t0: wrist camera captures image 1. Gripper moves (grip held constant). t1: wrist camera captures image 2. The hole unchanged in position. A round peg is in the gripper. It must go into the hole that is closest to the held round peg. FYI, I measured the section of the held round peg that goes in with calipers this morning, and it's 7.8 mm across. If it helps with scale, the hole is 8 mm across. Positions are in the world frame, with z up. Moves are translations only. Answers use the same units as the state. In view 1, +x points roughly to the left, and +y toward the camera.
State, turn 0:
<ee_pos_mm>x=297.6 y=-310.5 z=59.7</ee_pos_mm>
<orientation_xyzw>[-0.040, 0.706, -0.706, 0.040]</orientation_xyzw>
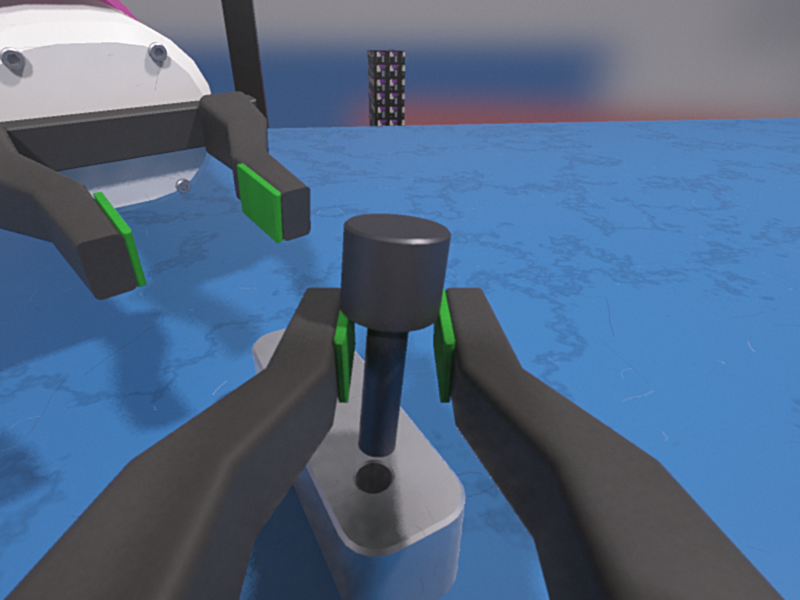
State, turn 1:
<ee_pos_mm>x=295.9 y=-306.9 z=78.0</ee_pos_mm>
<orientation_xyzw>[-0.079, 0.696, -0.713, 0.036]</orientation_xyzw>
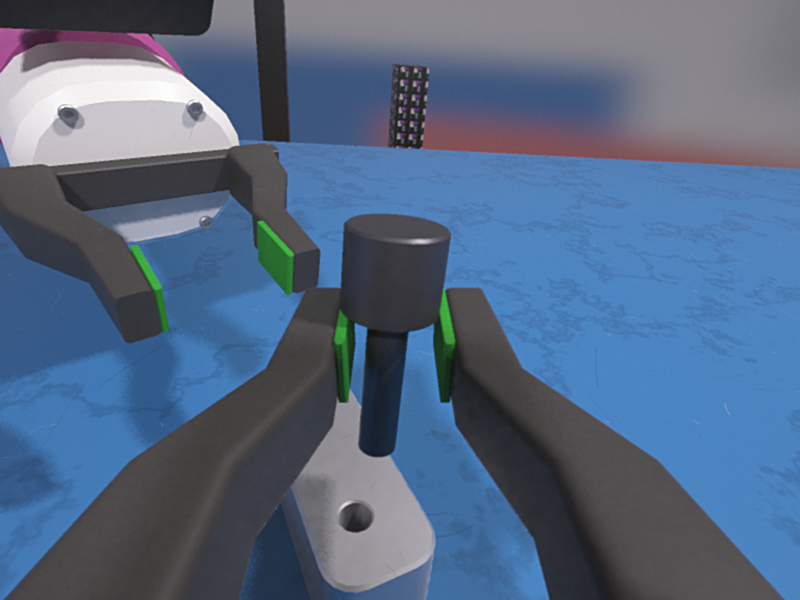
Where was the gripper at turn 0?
x=297.6 y=-310.5 z=59.7
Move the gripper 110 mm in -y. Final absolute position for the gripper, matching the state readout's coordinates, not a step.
x=295.9 y=-416.9 z=78.0
